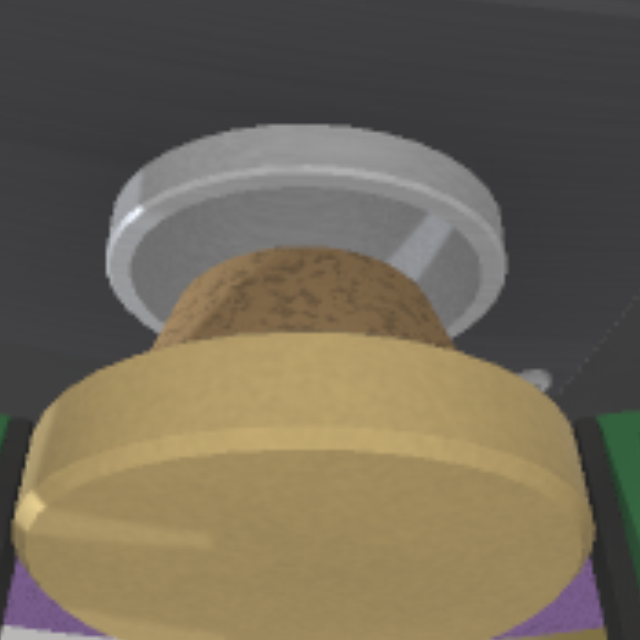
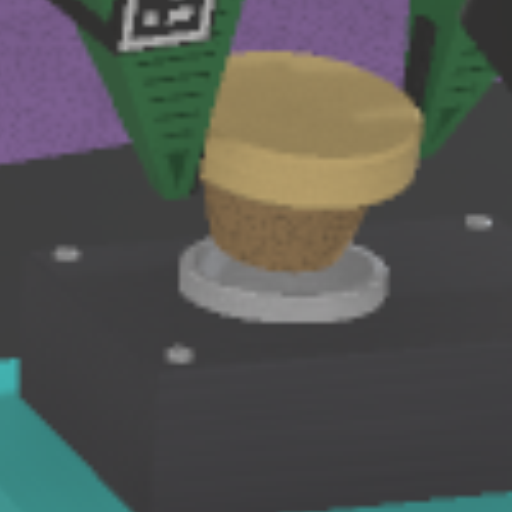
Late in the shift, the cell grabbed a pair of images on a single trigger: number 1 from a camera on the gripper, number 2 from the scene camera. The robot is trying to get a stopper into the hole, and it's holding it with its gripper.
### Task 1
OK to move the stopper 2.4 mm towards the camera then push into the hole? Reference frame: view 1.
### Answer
No. Swing the stopper's back end 10 degrees away from the camera, pivoting on its leading end. Then make that move, and slide it straight in.
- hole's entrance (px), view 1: [305, 287]
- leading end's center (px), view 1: [303, 331]
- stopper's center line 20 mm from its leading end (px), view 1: [303, 535]
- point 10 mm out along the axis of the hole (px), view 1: [303, 392]
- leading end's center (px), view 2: [277, 240]
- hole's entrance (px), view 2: [283, 263]
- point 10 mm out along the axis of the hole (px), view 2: [288, 202]
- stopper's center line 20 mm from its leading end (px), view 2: [296, 127]
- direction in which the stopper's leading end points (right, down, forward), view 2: [-0.10, 0.82, 0.56]
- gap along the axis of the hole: 3.0 mm
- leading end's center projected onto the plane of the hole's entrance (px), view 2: [276, 258]
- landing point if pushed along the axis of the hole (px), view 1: [304, 301]

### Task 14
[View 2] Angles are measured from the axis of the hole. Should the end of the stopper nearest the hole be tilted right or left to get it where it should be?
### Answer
right
